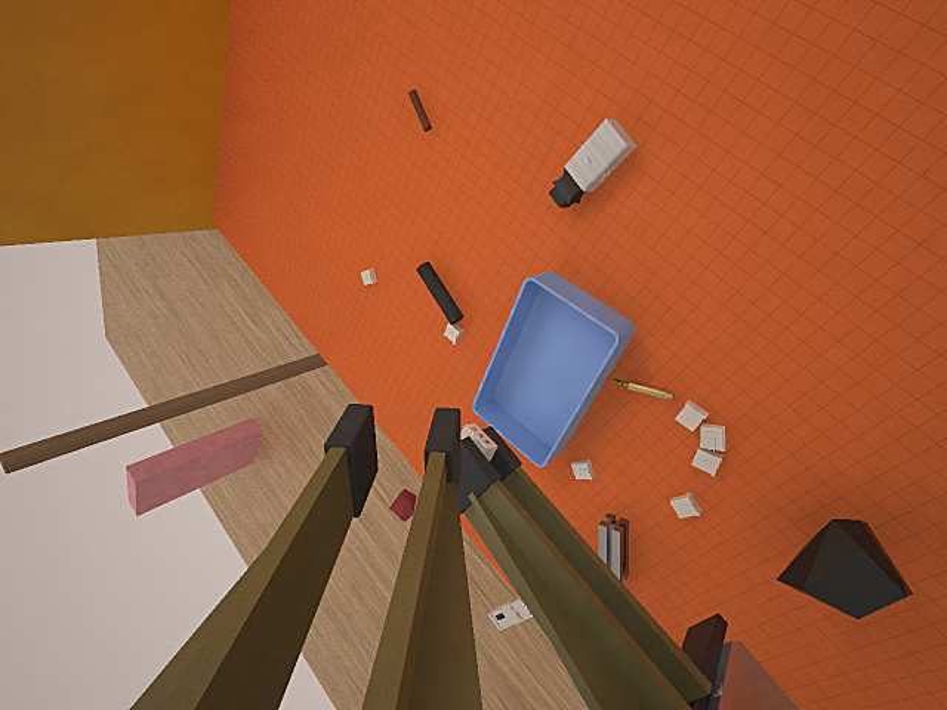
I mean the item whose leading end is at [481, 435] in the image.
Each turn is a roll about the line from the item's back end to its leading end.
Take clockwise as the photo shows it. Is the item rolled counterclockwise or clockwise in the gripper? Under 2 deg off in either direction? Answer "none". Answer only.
clockwise
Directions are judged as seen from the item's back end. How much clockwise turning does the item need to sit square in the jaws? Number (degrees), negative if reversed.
8
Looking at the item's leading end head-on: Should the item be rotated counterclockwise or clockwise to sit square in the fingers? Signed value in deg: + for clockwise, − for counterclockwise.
-8
